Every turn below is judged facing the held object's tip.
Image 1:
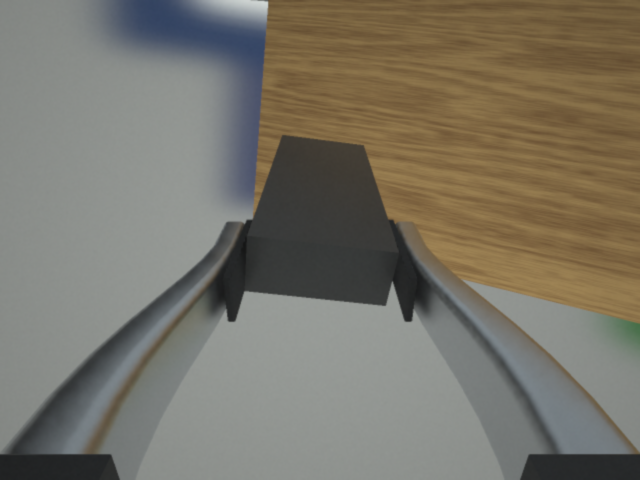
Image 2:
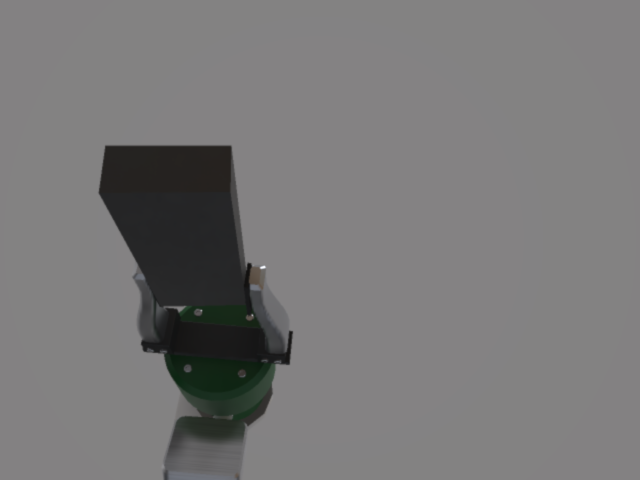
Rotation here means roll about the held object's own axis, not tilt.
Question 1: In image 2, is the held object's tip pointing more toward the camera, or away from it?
Toward

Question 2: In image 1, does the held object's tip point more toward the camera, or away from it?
Away

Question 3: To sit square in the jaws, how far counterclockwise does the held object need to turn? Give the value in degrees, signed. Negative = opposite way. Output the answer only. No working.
-7

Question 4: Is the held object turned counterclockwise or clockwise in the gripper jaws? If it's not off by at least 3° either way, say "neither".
Counterclockwise
